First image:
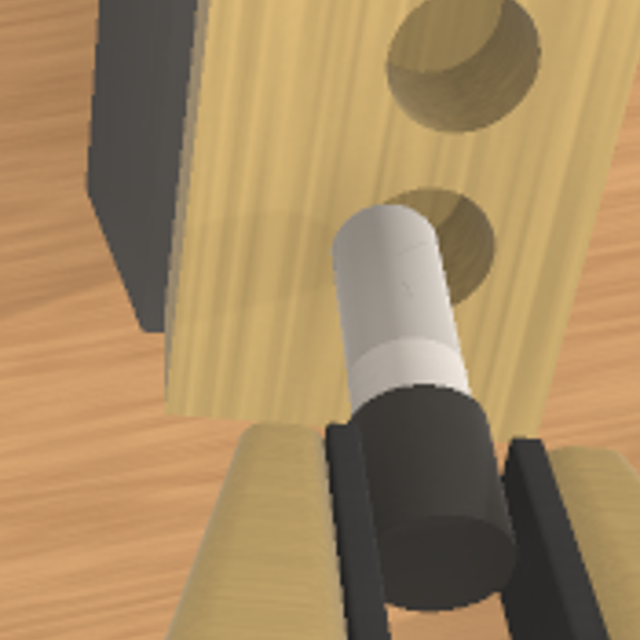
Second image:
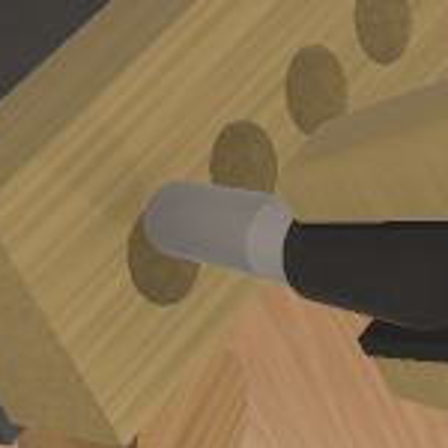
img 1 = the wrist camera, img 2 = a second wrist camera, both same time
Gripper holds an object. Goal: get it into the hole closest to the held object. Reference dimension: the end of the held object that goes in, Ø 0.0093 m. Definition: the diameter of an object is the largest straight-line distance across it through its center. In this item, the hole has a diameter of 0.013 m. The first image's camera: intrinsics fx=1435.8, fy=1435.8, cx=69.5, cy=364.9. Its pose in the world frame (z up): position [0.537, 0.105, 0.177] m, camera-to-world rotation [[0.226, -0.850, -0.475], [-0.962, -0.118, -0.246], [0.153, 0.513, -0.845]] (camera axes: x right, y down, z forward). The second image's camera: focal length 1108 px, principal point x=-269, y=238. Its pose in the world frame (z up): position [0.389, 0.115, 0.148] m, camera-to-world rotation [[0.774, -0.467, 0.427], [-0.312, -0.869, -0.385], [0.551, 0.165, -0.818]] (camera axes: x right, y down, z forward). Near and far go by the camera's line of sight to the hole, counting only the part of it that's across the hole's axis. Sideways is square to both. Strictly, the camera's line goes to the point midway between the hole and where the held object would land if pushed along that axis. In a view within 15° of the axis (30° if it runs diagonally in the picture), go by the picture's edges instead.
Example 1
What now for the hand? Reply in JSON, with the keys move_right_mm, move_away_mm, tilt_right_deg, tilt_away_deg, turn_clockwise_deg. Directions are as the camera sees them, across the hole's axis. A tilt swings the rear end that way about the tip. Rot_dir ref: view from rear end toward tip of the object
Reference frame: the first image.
{"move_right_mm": 3.1, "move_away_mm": 3.6, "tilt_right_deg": 5, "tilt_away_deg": -13, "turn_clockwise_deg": 0}
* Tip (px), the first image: x=382, y=240
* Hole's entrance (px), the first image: x=423, y=253
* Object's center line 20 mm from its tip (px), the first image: x=409, y=397
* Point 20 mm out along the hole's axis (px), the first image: x=461, y=362
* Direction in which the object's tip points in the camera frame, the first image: [0.05, -0.69, 0.72]
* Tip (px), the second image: x=172, y=216
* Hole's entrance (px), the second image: x=164, y=254
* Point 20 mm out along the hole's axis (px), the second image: x=310, y=256
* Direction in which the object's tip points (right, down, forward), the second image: [-0.28, -0.16, 0.95]
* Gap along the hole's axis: 2.2 mm
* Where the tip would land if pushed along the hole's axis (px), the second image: x=158, y=217
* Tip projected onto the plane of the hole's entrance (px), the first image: x=379, y=230
